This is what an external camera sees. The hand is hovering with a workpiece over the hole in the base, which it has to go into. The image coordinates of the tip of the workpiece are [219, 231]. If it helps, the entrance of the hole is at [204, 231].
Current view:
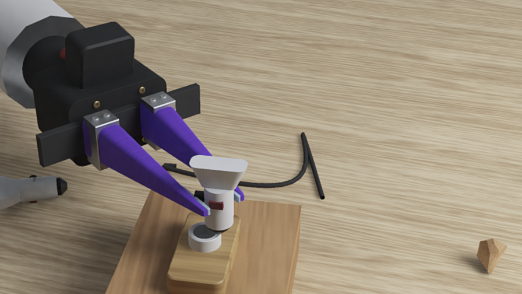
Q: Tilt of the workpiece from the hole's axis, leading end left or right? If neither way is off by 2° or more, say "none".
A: none
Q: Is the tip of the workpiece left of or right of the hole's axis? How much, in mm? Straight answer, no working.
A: Right, 8.5 mm
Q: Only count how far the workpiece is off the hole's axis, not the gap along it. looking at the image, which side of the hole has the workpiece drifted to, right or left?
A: right
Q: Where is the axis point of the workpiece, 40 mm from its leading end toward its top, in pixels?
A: [218, 176]
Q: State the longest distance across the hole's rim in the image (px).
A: 23 px
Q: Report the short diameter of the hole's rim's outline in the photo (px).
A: 14 px
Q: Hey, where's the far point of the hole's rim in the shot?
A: [204, 224]
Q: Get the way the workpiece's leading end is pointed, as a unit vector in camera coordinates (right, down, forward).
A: [-0.02, 0.84, 0.54]
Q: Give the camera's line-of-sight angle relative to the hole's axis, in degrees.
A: 52°
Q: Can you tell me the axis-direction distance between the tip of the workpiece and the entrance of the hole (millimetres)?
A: 0.8 mm
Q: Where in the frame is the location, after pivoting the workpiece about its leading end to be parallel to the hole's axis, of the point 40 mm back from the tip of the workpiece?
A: [218, 176]
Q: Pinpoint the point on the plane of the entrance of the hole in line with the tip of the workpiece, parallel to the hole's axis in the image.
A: [219, 232]
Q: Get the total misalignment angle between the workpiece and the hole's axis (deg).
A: 0°
